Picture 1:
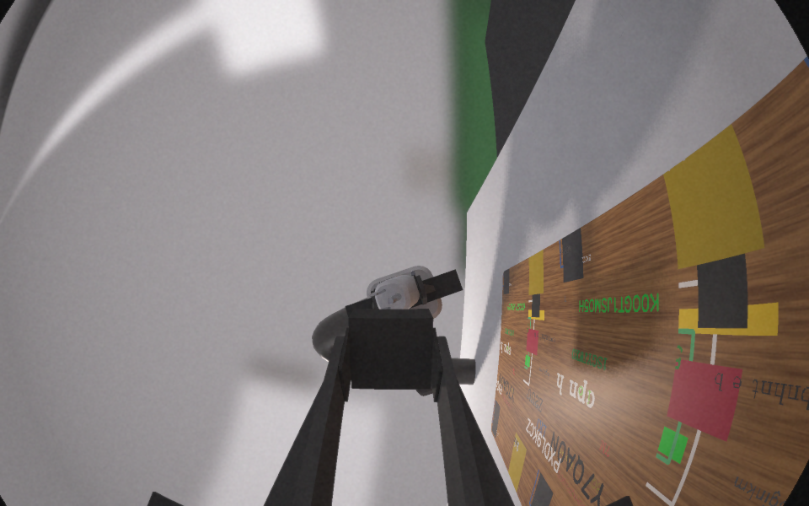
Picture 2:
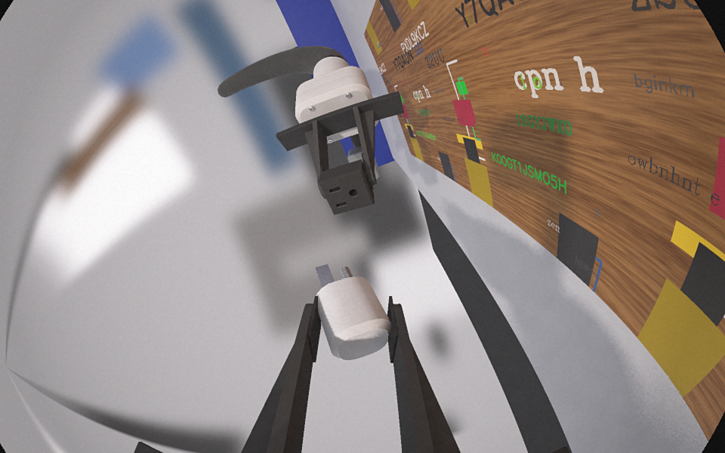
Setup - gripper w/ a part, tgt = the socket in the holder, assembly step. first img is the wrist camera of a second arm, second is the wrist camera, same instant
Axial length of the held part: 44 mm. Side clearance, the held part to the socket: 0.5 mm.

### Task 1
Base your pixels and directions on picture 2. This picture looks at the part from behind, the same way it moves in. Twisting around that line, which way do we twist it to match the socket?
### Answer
Counterclockwise.
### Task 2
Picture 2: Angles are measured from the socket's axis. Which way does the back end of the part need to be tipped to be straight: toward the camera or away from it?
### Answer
The back end needs to be tipped away from the camera.
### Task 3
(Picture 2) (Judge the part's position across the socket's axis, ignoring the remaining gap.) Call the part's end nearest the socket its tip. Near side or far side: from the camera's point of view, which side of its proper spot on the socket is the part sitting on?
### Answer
Far side
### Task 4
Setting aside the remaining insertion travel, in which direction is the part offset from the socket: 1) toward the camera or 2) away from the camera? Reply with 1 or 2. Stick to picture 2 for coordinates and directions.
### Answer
2
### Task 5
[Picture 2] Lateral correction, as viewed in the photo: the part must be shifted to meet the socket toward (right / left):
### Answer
Right
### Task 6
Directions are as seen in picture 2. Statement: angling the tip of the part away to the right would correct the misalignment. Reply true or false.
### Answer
true
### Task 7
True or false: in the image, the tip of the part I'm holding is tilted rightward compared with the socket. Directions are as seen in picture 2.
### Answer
False
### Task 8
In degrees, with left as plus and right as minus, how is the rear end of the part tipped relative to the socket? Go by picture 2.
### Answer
-19°
